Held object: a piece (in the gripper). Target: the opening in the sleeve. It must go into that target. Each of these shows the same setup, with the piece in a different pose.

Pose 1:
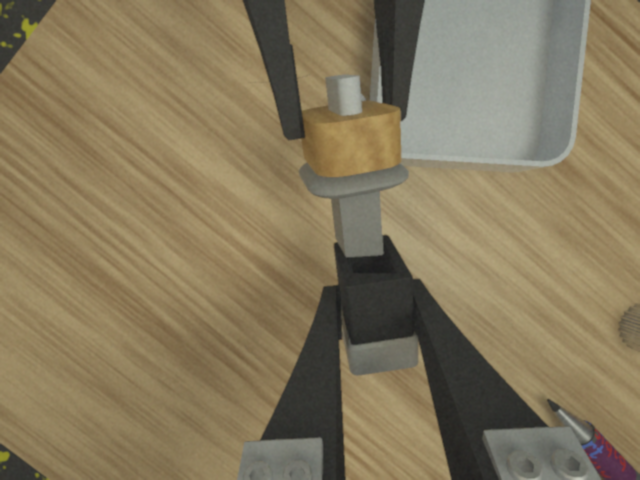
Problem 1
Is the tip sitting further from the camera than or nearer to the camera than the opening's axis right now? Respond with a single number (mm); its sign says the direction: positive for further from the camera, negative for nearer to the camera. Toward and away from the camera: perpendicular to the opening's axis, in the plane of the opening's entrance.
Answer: 6
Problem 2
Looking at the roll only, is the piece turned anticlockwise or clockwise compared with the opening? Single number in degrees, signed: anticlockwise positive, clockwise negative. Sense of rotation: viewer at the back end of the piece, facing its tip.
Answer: 7
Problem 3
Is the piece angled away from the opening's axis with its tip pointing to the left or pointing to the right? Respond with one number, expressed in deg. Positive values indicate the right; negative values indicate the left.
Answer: 0

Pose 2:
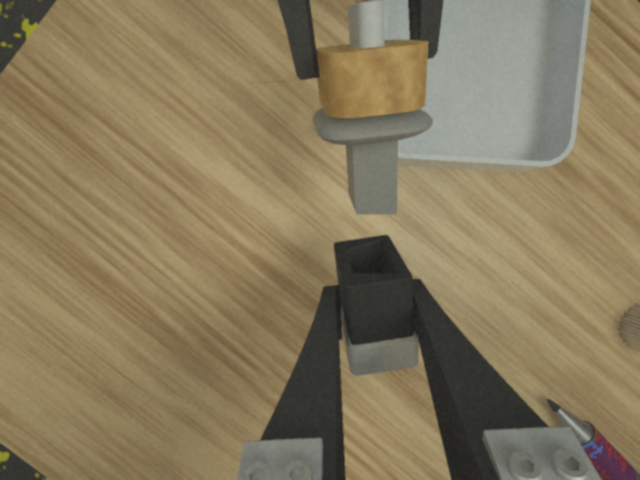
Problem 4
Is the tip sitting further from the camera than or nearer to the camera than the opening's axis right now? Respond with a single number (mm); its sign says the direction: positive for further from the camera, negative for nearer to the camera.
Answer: 3
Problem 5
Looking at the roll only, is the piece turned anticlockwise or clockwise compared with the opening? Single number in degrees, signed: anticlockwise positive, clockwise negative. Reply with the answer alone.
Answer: 0
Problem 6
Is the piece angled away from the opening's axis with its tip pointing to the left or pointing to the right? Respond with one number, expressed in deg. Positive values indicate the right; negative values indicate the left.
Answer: -2

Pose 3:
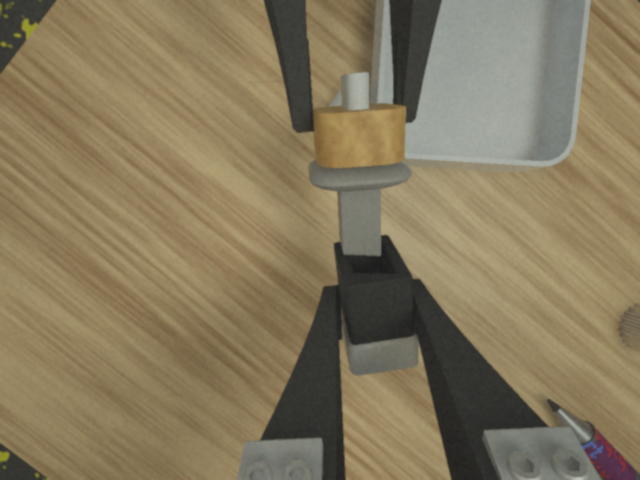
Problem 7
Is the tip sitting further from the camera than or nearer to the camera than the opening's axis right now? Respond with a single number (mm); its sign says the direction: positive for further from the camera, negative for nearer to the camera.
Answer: 6
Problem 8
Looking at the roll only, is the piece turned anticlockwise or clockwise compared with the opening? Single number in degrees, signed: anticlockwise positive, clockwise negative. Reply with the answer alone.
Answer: -1
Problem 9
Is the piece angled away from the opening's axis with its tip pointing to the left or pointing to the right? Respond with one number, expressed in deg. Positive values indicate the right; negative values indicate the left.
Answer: -3

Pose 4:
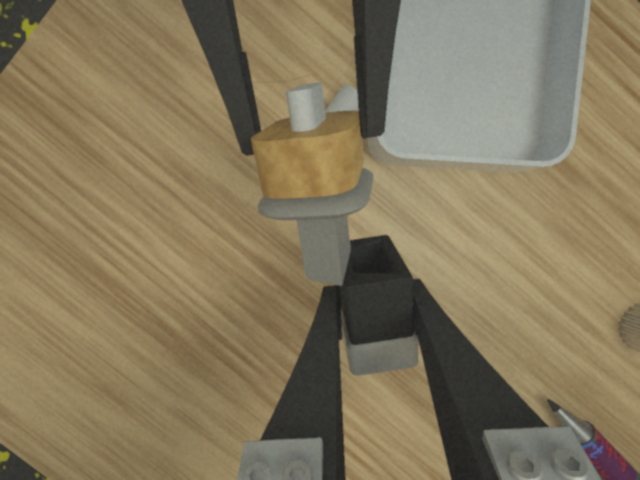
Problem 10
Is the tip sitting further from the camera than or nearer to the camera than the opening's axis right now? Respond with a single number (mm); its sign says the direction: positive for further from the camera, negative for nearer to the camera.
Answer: -8
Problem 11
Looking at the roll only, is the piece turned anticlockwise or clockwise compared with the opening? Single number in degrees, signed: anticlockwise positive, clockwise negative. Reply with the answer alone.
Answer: -15
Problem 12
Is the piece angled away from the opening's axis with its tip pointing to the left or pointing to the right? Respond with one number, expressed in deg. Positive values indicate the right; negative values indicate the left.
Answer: 0

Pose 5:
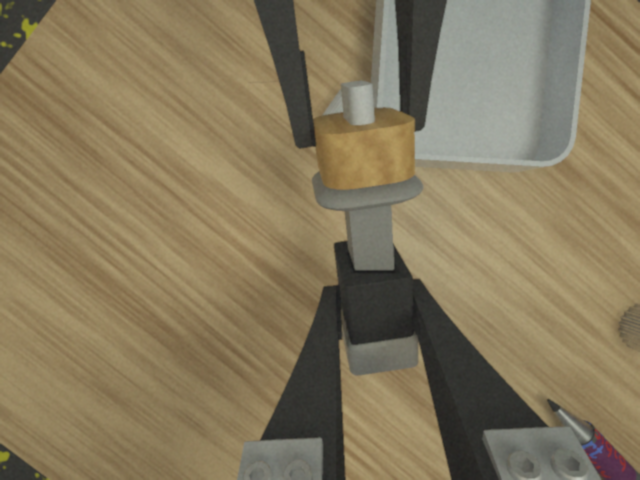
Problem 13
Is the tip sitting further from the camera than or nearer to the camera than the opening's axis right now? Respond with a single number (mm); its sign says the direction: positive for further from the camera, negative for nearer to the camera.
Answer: 0
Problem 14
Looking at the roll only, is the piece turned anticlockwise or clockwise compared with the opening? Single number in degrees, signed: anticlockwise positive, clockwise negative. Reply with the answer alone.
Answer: 0
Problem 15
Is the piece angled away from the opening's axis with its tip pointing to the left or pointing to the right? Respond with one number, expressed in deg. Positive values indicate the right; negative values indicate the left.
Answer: 0

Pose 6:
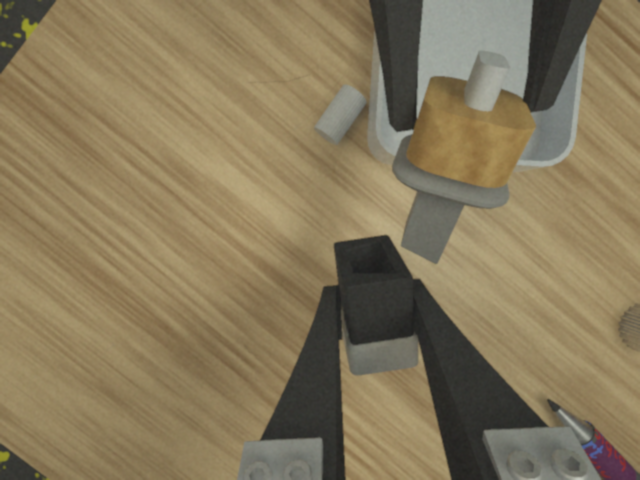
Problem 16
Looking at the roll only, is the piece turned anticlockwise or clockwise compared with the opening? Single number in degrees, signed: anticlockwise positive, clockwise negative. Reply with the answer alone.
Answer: -22
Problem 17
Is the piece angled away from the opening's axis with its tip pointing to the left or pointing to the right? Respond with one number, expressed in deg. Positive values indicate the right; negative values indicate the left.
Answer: -17
